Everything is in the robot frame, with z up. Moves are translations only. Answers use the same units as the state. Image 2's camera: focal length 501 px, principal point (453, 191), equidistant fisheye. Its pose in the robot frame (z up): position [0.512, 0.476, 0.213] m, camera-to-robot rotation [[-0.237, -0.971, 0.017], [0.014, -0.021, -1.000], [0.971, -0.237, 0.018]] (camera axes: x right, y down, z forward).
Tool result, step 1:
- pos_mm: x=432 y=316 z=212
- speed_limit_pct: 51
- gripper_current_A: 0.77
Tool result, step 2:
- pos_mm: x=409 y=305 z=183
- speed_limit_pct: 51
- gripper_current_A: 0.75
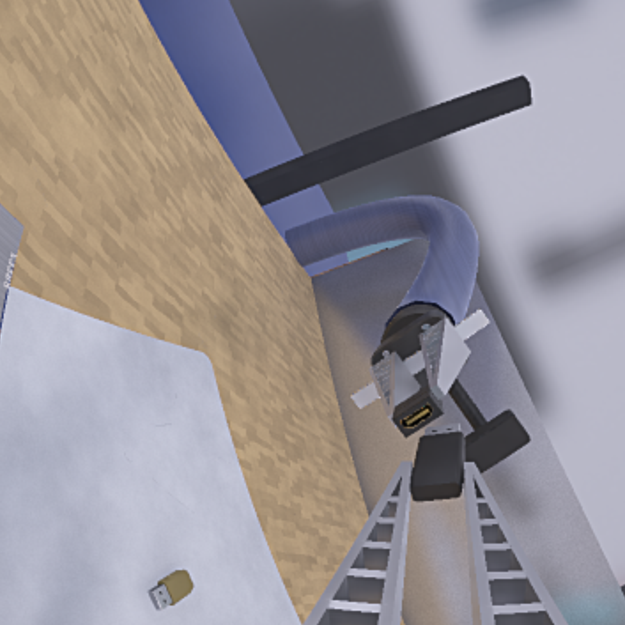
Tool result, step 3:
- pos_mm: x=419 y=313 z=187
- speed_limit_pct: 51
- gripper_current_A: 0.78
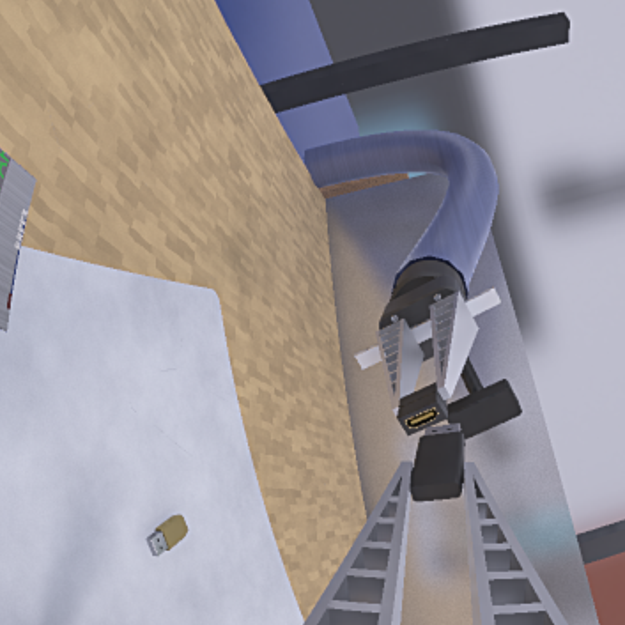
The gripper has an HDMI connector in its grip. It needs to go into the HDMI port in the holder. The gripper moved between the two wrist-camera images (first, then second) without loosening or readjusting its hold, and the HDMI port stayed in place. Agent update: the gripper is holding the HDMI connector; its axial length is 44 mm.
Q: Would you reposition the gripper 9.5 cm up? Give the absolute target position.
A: x=419 y=313 z=282
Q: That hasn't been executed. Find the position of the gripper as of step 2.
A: x=409 y=305 z=183
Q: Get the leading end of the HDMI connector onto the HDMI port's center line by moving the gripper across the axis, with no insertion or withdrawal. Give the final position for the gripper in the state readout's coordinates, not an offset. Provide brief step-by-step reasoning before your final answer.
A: Now at x=419 y=313 z=187
Move by x=-1 y=0 z=-10
x: 419 - 1 = 418
y: 313 + 0 = 313
z: 187 - 10 = 177
Answer: x=418 y=313 z=177
